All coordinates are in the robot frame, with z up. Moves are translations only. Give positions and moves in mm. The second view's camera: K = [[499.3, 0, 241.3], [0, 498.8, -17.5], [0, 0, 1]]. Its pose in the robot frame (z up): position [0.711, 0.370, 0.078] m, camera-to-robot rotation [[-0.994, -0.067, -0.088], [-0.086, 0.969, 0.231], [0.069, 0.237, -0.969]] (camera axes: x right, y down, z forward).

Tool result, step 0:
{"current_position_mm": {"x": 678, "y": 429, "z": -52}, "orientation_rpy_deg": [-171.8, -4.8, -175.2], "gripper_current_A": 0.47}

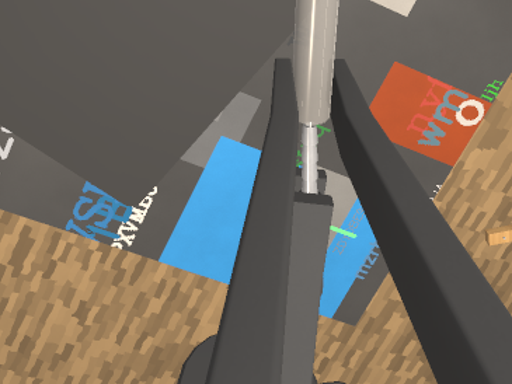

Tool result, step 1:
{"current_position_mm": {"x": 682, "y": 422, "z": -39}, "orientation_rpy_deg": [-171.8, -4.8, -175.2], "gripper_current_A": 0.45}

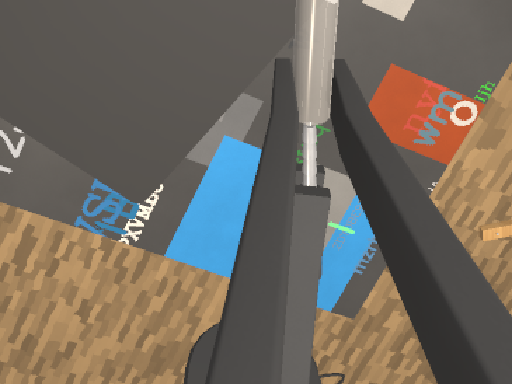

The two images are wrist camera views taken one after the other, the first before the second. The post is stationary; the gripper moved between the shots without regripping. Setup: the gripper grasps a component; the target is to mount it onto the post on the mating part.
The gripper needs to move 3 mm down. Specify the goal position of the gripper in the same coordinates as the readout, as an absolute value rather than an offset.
{"x": 682, "y": 422, "z": -42}
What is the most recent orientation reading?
[-171.8, -4.8, -175.2]
